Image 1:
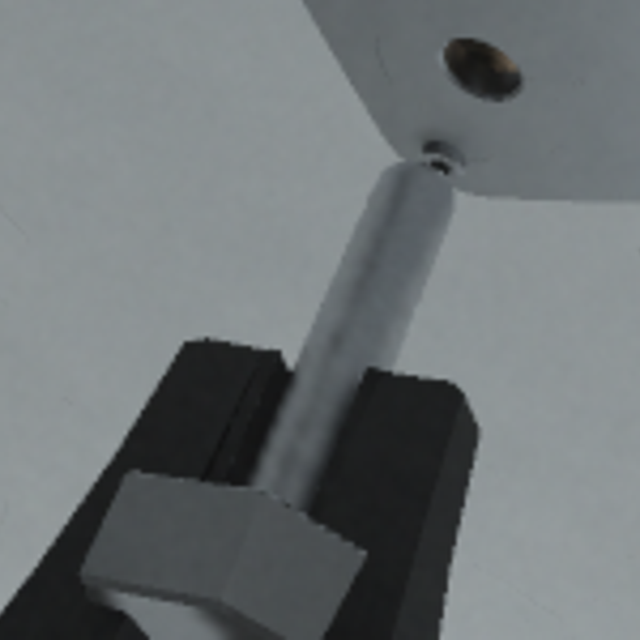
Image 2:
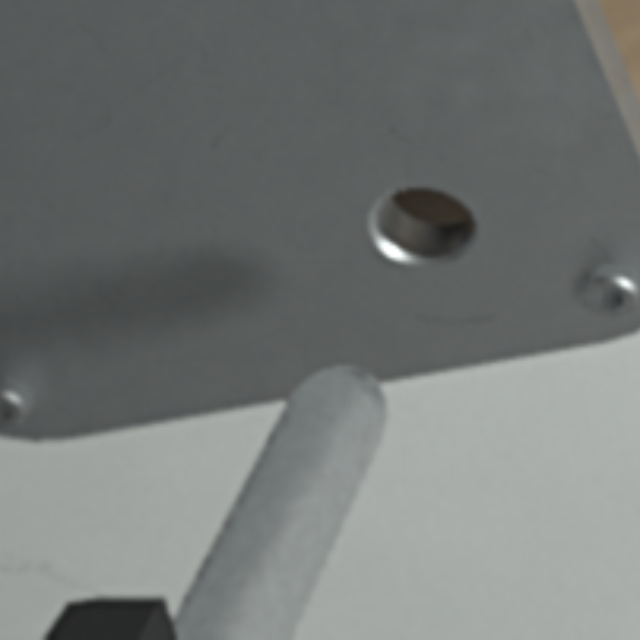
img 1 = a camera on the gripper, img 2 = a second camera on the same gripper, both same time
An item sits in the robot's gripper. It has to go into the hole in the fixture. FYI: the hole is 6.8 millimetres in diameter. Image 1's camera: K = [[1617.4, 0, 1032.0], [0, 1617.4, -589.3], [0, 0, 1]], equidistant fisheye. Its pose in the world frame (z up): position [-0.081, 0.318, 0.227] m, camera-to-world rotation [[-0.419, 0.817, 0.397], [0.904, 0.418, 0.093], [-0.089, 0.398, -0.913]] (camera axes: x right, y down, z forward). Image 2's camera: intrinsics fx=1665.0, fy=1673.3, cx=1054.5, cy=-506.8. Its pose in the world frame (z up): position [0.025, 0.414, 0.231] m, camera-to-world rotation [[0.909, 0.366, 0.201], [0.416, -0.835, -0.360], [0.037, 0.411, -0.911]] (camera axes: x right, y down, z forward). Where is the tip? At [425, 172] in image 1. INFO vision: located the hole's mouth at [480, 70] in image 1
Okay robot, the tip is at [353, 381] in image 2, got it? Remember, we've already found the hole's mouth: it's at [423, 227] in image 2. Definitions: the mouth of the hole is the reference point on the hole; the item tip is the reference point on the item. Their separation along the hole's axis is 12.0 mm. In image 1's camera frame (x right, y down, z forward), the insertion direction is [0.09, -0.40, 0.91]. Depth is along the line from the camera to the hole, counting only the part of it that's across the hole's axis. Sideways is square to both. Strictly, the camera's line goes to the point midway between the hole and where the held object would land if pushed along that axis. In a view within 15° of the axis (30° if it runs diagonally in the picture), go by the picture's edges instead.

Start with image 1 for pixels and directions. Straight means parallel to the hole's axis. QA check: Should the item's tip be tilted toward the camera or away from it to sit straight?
The tip should be tilted 5° toward the camera.
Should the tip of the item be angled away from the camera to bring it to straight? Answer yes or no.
no
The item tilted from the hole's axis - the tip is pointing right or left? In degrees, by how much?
2° left
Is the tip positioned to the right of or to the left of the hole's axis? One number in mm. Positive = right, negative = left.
0
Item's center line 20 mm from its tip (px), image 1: [341, 374]
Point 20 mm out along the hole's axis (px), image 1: [390, 257]
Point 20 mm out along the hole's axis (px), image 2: [318, 502]
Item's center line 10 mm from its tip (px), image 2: [282, 528]
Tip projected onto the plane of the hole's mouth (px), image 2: [413, 227]
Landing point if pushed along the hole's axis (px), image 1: [477, 64]
